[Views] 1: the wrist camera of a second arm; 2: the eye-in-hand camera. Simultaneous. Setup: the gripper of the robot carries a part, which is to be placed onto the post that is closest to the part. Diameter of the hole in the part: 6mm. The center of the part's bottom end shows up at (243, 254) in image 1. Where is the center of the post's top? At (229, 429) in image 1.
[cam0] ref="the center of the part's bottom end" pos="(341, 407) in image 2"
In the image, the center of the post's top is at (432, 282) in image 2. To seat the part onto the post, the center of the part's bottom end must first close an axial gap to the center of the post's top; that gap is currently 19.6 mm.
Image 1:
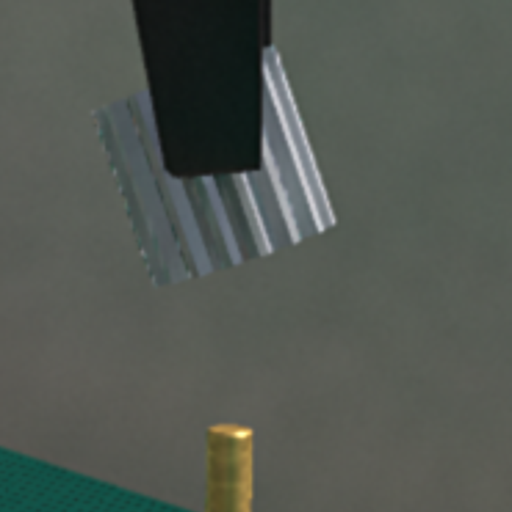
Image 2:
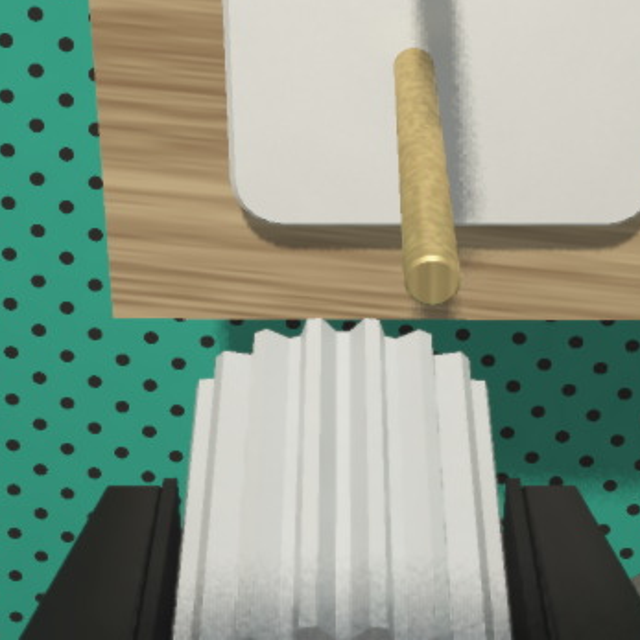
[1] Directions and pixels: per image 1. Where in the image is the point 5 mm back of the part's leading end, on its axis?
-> (229, 214)
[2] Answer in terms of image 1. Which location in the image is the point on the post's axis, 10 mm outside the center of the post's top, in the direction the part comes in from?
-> (230, 343)
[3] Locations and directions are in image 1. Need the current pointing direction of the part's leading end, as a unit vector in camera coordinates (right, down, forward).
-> [0.34, 0.93, 0.11]
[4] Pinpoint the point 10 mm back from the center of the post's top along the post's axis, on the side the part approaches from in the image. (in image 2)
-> (438, 346)
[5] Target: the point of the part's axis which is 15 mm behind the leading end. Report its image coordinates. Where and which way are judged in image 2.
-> (341, 602)
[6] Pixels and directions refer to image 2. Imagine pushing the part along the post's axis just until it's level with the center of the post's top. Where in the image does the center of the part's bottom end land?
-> (346, 272)
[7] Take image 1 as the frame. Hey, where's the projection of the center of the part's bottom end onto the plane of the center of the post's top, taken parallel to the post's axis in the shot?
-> (240, 417)
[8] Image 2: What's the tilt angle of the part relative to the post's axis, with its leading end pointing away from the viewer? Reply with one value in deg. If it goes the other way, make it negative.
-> -20
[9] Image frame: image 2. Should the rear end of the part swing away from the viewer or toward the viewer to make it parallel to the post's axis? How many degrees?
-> Toward, 20 deg
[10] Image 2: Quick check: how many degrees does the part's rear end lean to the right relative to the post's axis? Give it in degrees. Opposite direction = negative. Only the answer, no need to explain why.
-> 0
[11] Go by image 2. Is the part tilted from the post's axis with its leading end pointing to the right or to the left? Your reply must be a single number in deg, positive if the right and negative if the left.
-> 0
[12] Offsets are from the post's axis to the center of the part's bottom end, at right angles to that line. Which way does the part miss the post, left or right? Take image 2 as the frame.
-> left
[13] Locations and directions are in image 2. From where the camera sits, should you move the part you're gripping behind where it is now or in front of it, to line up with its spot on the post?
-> Behind
